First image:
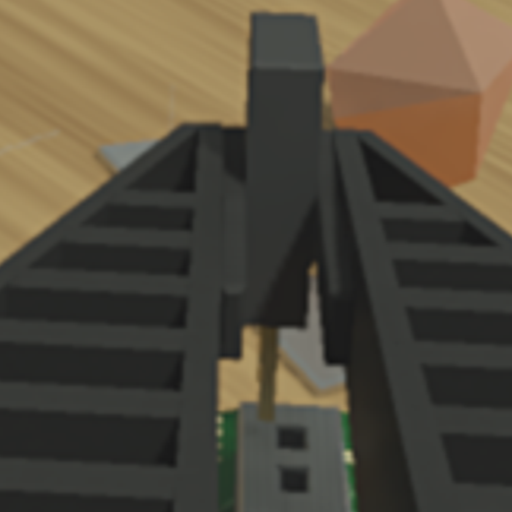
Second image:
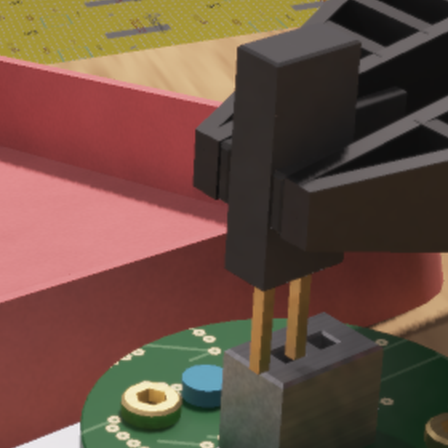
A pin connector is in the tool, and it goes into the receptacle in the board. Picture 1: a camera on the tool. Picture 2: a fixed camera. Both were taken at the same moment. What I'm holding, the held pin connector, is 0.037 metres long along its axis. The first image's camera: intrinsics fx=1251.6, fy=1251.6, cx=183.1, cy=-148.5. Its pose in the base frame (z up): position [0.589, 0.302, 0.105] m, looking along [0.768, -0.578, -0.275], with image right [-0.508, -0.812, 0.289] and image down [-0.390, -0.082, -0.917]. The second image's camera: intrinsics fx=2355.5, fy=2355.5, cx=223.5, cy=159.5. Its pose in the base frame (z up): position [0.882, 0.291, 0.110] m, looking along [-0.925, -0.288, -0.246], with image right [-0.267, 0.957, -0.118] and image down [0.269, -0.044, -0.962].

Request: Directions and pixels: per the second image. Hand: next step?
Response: Shift the pin connector 3 mm to the right and 6 mm away from the viewer. Then guide it straight in.
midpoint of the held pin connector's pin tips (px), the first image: [265, 396]
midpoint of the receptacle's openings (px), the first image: [292, 457]
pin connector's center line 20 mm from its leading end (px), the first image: [276, 209]
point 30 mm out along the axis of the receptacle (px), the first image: [312, 159]
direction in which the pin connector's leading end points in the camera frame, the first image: [-0.03, 0.96, 0.28]
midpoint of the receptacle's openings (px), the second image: [304, 346]
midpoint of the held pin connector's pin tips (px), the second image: [277, 362]
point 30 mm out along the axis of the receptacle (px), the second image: [323, 94]
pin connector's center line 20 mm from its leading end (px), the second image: [289, 194]
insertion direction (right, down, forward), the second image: [-0.05, 0.90, 0.43]
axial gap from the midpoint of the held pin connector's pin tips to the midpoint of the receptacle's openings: 1 mm
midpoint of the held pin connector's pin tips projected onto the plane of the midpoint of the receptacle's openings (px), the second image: [276, 373]
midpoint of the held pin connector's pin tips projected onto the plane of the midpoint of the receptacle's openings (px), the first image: [264, 408]
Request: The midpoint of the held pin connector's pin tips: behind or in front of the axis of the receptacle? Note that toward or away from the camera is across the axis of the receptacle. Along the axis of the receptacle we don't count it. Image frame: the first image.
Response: behind
